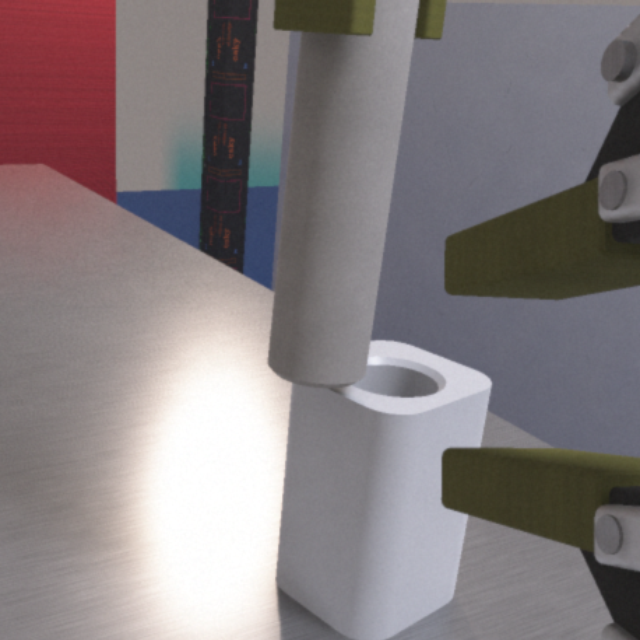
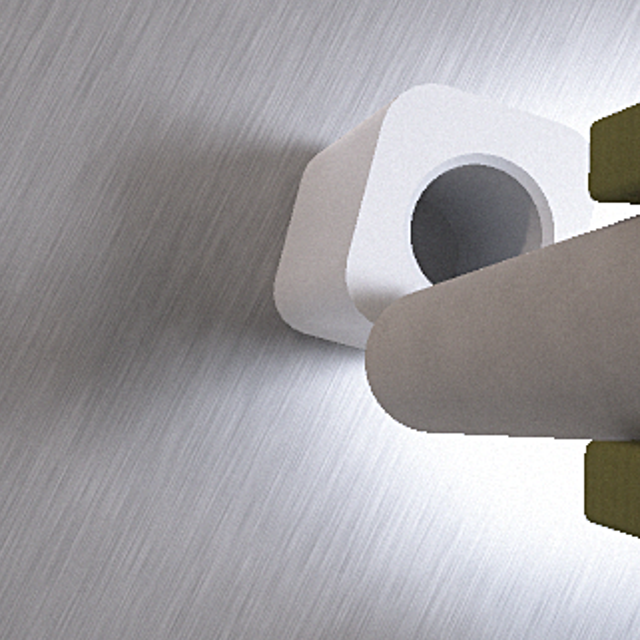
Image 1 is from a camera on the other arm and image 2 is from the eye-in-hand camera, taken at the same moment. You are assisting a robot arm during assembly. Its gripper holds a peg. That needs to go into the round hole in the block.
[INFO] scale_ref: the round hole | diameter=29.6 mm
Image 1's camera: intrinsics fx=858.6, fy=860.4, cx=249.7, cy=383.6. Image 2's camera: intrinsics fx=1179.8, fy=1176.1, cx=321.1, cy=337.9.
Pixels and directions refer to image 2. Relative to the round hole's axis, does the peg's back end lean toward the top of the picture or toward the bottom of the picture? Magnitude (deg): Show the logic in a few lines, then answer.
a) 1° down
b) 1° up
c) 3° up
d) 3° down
Tip at [431, 361]
50 mm back along its center line: [528, 347]
If it were straight, that would be at [529, 365]
The difference has a component of 18.0 px toward the top of the picture
At about 6.18 px/mm, that's 18.0 / 6.18 = 2.9 mm
Its back end leans asin(2.9 / 50) = 3° that way, so its tip points toward the bottom of the picture
So: c
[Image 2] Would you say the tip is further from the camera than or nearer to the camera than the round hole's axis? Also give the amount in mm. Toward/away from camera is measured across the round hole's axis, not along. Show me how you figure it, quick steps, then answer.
Image 2: tip at [431, 361], round hole at [480, 232]
Image 1: tip at [315, 373], round hole at [392, 376]
Let g be the gap along the axis, d the offset away from image 2's camera, and s the offset downward in image 2
s ≈ 25.1 mm
In image 2 it looks -15.9 mm out along the axis: 0.36 g + 0.92 d - 0.13 s = -15.9
In image 1 it looks -2.1 mm out along the axis: 0.93 g - 0.1 d - 0.35 s = -2.1
Solving: g = 5.5 mm, d = -15.9 mm
So: 15.9 mm nearer
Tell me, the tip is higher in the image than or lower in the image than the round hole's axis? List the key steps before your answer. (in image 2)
Tip at [431, 361], round hole at [480, 232]
Gap along the axis ≈ 5.4 mm
Pushed straight in, it lands at [423, 361]
Its miss has a component of 120.3 px toward the bottom of the picture
Scale that way ≈ 4.79 px/mm
Offset = 120.3 / 4.79 = 25.1 mm
So: lower
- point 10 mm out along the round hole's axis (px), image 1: [396, 346]
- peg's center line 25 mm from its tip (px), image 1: [325, 290]
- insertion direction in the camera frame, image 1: [-0.06, 0.92, 0.39]
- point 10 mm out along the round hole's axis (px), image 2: [498, 228]
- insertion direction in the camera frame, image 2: [-0.22, 0.01, 0.97]
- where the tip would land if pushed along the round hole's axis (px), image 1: [314, 390]
